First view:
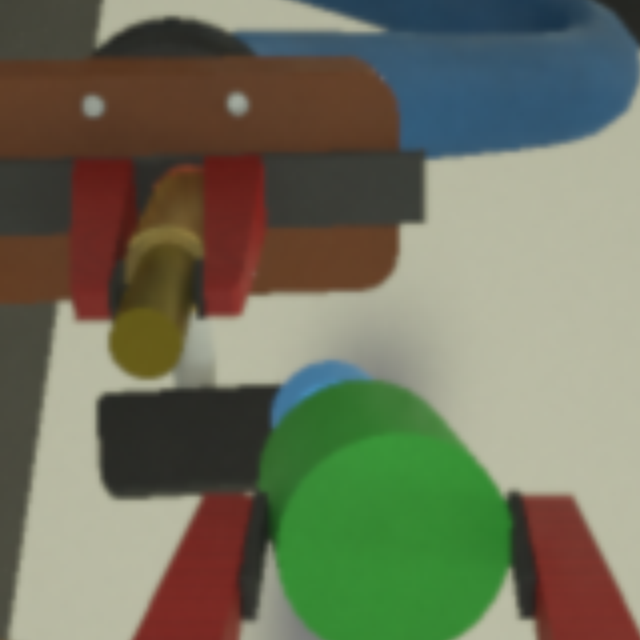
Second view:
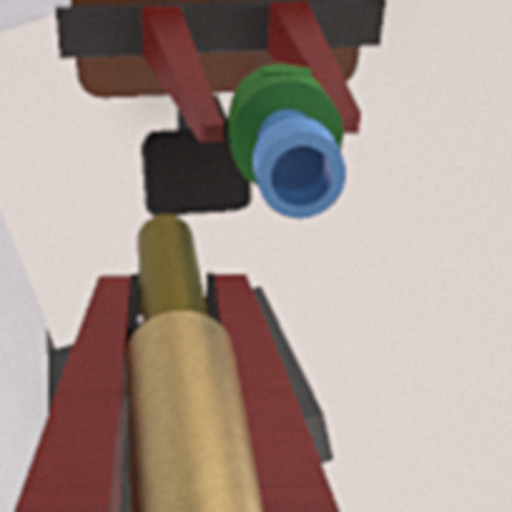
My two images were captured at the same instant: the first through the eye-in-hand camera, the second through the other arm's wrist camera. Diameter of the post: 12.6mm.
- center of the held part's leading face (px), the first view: x=329, y=417
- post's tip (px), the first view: x=145, y=344
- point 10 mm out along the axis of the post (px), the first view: x=139, y=363
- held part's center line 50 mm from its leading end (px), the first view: x=373, y=504
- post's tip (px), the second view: x=165, y=240
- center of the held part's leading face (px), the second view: x=301, y=176
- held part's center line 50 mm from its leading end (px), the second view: x=283, y=129
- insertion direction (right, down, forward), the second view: [0.08, 0.53, -0.84]
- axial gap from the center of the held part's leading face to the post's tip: 4 mm
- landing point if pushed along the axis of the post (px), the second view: x=305, y=184
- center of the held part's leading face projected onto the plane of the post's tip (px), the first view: x=329, y=408
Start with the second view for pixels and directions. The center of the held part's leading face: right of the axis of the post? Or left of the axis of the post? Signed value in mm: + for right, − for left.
+33
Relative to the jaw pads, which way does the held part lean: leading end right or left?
left
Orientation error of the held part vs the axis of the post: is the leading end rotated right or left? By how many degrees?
left, 3.4°
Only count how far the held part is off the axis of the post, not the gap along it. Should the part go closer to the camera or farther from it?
Farther
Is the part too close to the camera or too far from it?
Too close
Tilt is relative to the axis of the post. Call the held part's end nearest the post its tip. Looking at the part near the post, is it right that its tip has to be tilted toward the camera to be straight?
No
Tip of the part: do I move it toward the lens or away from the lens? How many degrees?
Away from the lens, 8.3°
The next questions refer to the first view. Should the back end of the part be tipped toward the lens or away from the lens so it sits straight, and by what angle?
Away from the lens, 7.7°
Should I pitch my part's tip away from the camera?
No.
